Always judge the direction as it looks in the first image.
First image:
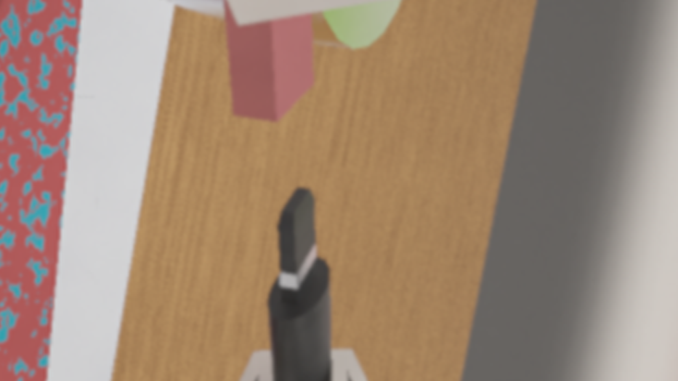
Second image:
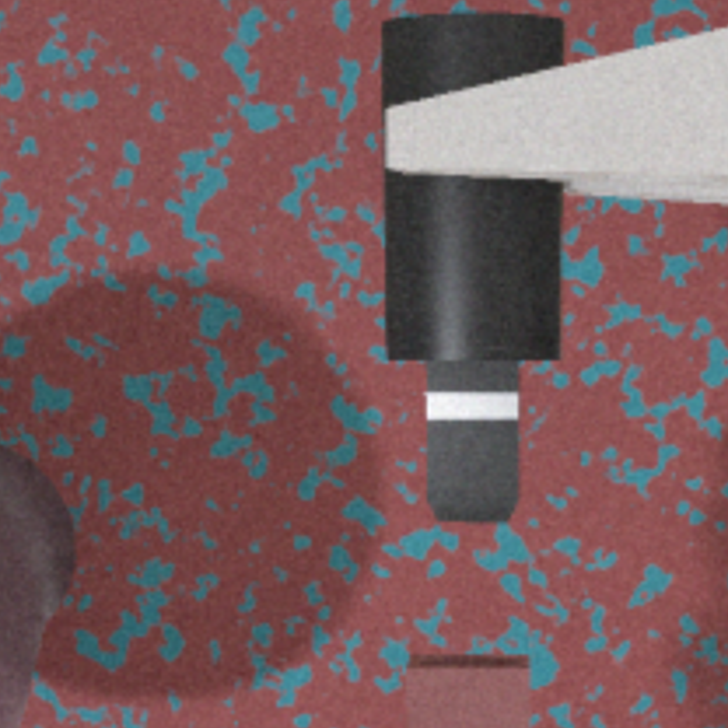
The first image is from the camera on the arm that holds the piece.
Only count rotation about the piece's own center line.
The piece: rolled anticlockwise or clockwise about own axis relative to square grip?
clockwise
